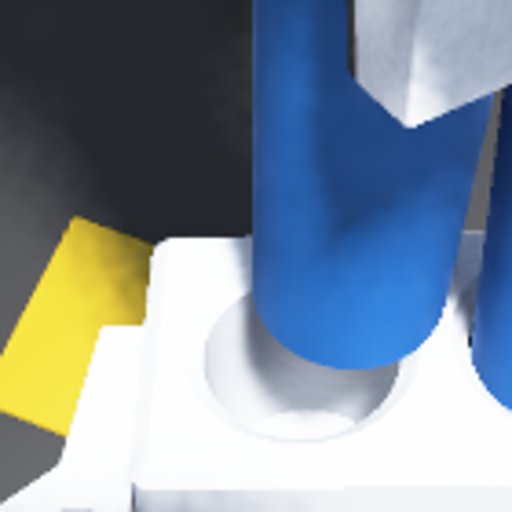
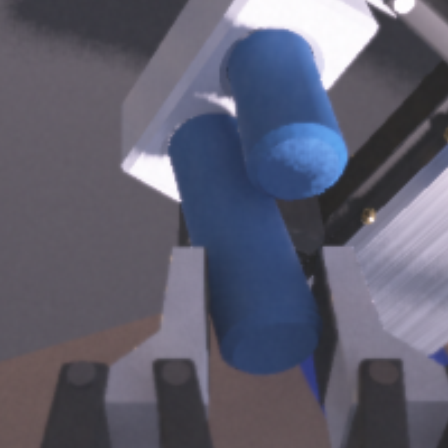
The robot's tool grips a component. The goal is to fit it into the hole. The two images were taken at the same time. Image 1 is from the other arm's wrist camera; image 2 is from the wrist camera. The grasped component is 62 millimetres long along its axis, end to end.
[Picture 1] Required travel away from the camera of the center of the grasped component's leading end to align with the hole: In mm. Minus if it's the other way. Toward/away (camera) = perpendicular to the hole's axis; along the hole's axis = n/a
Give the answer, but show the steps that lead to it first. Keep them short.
Picture 1: tip at (348, 295), hole at (301, 342)
Picture 2: tip at (206, 141), hole at (208, 153)
Let g be the gap along the axis, d the offset away from picture 1's camera, and s the offset to the right in picture 1
s ≈ 5.0 mm
In picture 1 it looks 4.7 mm out along the axis: 0.62 g + 0.79 d - 0.03 s = 4.7
In picture 2 it looks -3.1 mm out along the axis: 0.64 g - 0.48 d - 0.6 s = -3.1
Solving: g = 2.8 mm, d = 3.9 mm
=> -3.9

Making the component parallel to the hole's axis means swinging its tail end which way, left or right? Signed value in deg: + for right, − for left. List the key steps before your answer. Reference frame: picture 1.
Tip at (348, 295)
20 mm back along its center line: (362, 173)
If it were straight, that would be at (349, 155)
The difference has a component of 12.3 px right
At about 10.85 px/mm, that's 12.3 / 10.85 = 1.1 mm
Its tail end leans asin(1.1 / 20) = 3° that way, so its tip points left
=> -3

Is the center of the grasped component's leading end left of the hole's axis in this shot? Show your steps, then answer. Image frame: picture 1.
Tip at (348, 295), hole at (301, 342)
Gap along the axis ≈ 2.8 mm
Pushed straight in, it lands at (348, 312)
Its miss has a component of 47.2 px right
Scale that way ≈ 9.52 px/mm
Offset = 47.2 / 9.52 = 5.0 mm
=> no

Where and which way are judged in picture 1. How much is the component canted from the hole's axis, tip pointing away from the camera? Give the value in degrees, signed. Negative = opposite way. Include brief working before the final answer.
If it were straight, the component would be seen about 40° from end-on
It's seen about 34° from end-on
Its tail end leans 40 - 34 = 6° towards the camera, so its tip points away from the camera
=> 6
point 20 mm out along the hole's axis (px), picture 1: (296, 207)
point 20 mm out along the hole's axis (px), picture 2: (215, 207)
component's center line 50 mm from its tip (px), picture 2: (258, 298)
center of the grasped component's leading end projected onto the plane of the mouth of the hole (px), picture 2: (205, 134)

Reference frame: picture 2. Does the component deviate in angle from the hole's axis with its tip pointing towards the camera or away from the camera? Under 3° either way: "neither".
neither
